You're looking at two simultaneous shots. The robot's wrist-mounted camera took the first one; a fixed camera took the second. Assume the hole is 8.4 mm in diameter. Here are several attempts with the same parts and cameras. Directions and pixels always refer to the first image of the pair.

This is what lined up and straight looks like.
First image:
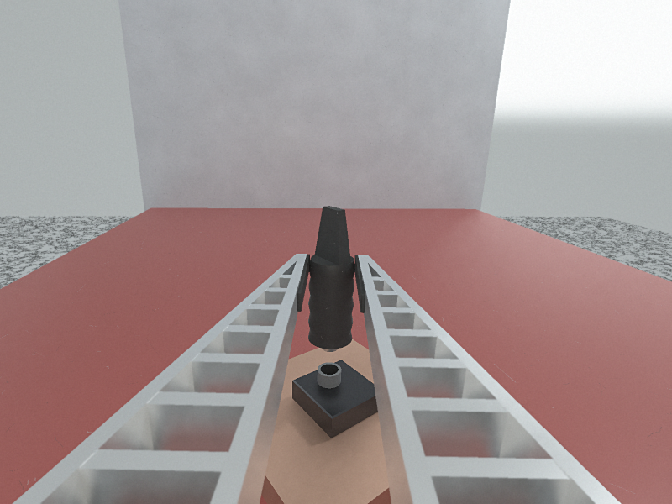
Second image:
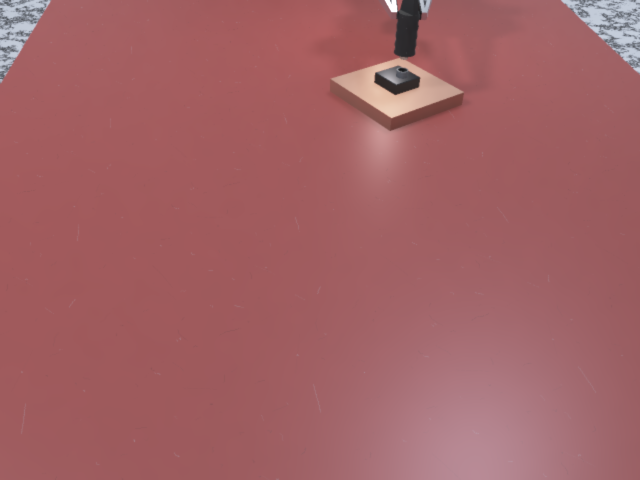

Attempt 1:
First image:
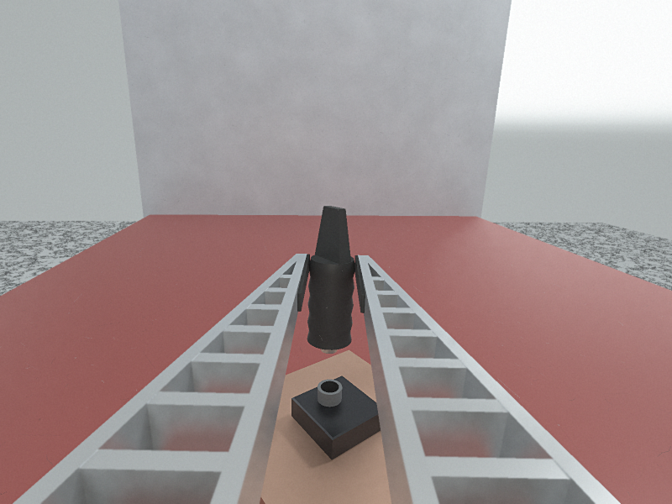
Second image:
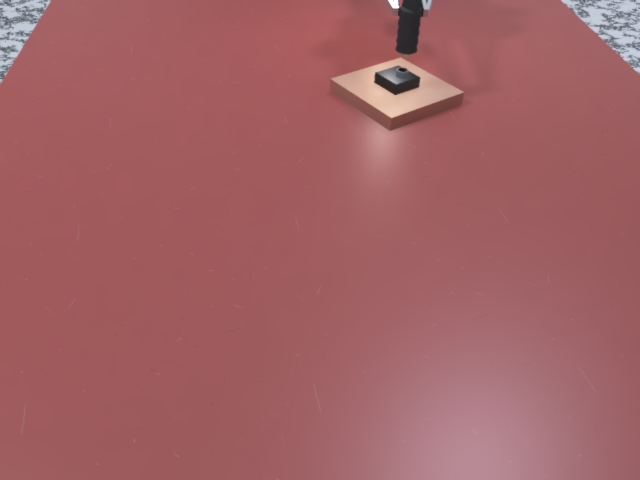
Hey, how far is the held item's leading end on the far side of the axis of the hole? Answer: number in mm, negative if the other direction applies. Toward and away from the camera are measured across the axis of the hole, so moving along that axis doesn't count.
4
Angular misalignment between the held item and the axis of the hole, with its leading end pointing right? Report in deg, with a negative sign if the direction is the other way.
0
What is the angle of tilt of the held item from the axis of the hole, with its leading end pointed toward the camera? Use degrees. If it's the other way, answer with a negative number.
2
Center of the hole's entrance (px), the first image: [329, 386]
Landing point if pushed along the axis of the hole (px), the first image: [328, 381]
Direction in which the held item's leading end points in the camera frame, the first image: [-0.04, 0.97, 0.24]

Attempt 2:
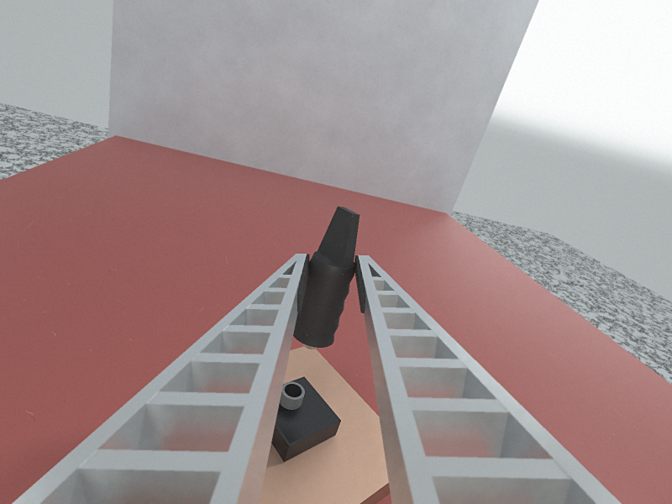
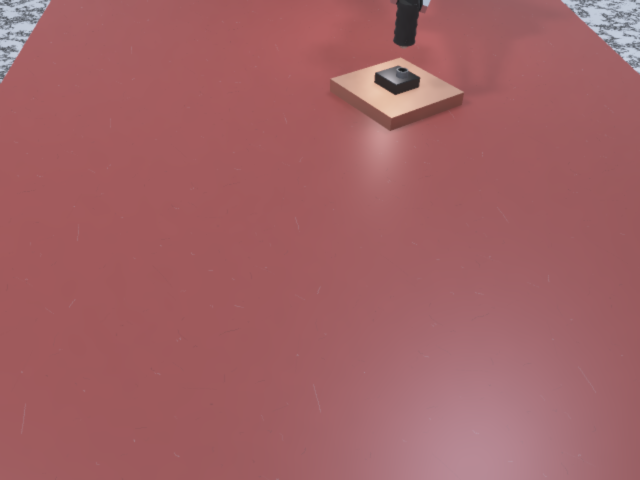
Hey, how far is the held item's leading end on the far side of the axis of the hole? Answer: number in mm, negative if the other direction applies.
4
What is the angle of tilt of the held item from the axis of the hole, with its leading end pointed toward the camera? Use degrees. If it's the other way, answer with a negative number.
5
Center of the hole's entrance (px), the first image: [293, 390]
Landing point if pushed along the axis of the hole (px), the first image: [297, 384]
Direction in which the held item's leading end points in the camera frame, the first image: [-0.26, 0.92, 0.29]

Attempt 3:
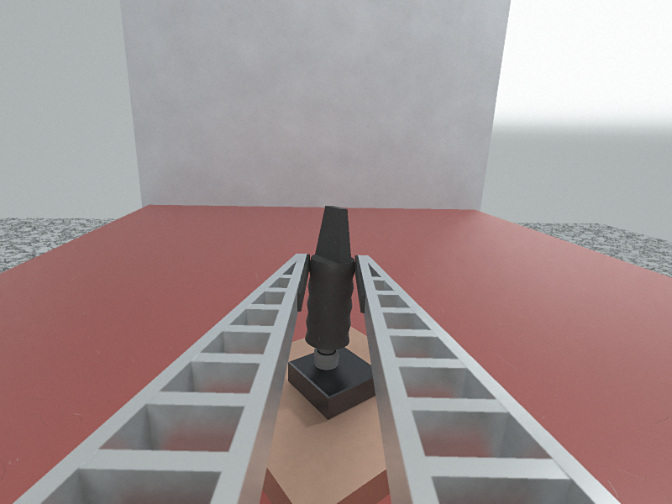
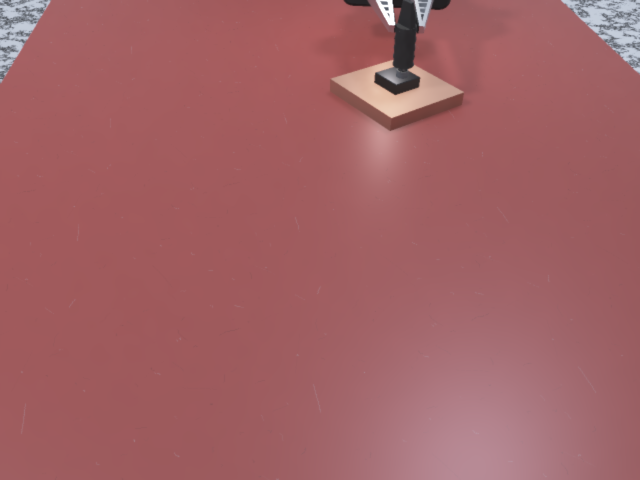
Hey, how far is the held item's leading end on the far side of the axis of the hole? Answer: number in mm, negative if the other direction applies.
0
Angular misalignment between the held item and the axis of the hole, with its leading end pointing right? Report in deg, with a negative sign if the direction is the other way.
-2
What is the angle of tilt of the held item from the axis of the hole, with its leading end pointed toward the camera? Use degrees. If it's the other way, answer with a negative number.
3
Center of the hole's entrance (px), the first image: [326, 350]
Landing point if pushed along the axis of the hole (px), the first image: [326, 350]
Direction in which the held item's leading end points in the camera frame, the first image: [-0.07, 0.97, 0.23]

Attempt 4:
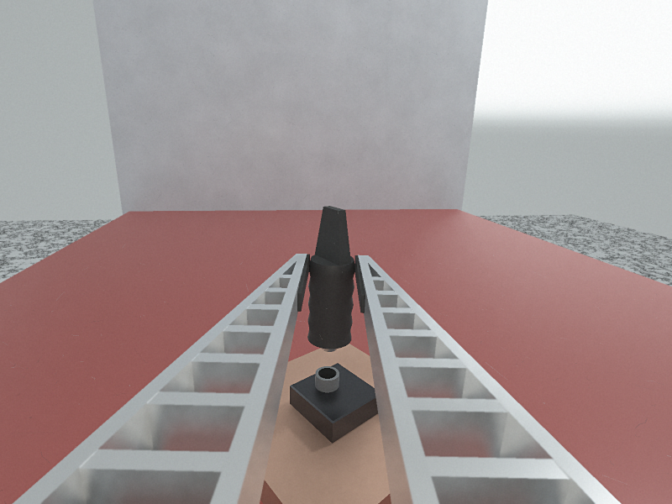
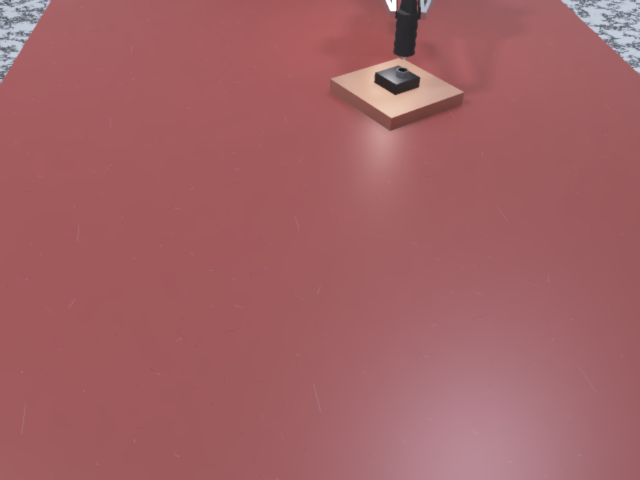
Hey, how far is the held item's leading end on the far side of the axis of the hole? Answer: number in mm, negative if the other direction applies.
2
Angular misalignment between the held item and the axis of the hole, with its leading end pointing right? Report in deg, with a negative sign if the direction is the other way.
0
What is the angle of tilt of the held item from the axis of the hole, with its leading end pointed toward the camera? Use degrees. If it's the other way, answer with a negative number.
0
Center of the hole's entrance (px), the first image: [327, 373]
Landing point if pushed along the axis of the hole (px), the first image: [328, 370]
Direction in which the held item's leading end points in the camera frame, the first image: [-0.04, 0.95, 0.30]
